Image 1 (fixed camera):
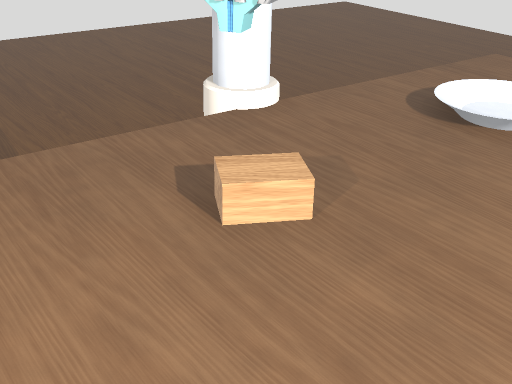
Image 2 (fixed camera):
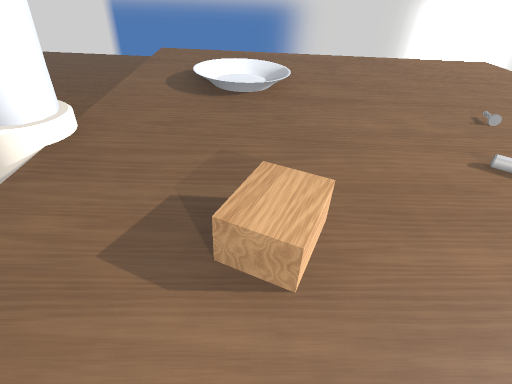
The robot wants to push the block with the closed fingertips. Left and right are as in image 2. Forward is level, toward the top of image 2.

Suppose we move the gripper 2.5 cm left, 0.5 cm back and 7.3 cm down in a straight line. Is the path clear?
Yes.
